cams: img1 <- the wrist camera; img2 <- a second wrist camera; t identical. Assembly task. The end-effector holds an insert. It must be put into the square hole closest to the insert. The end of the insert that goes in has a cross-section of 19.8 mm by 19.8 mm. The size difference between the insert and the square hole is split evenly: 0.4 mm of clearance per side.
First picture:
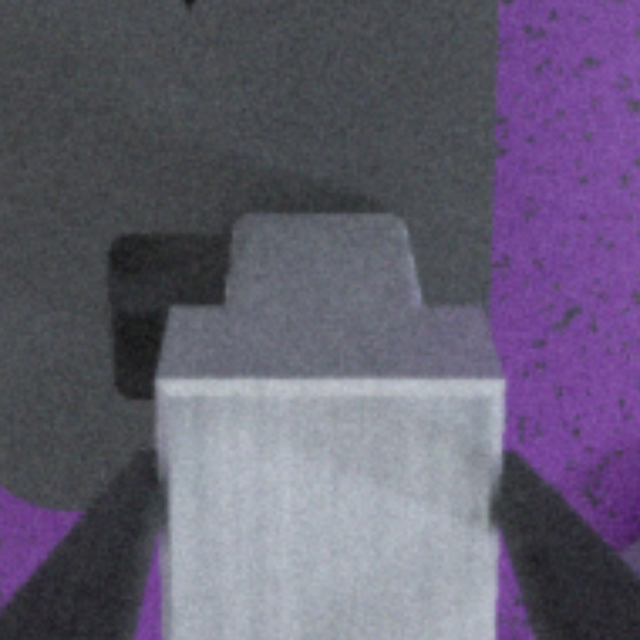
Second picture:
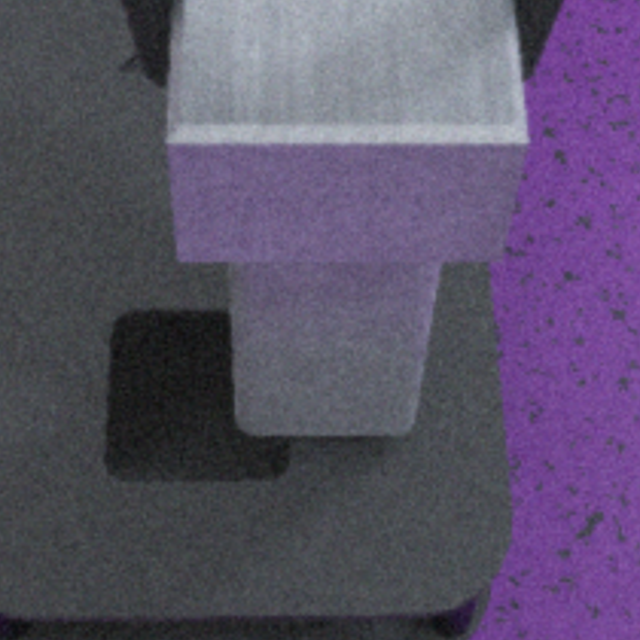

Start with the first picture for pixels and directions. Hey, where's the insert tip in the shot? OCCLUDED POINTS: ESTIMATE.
(319, 295)
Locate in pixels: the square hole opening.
(198, 317)
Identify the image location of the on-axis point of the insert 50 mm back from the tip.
(326, 465)
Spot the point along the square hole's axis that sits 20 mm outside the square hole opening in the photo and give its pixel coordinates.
(190, 380)
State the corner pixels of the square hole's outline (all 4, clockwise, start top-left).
(107, 234), (285, 232), (287, 398), (114, 400)
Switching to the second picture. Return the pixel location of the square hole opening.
(198, 392)
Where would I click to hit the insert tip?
(323, 354)
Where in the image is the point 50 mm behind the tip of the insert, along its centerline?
(337, 105)
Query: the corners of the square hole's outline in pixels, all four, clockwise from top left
(111, 310), (288, 308), (291, 480), (102, 481)
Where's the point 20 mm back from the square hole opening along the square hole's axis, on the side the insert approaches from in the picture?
(192, 313)
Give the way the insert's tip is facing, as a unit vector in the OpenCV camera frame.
[0.00, 0.60, 0.80]
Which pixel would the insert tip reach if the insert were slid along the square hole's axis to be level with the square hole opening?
(323, 363)
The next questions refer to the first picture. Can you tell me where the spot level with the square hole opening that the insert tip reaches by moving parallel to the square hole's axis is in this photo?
(319, 288)
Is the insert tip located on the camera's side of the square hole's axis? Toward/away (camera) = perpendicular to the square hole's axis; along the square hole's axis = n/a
yes
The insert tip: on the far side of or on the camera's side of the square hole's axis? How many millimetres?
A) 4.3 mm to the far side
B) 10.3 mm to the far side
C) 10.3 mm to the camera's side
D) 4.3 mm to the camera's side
D
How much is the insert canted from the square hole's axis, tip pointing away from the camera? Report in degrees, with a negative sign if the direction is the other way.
1
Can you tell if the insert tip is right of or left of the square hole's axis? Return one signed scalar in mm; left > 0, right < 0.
-13.9
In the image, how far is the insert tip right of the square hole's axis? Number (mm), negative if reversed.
13.9
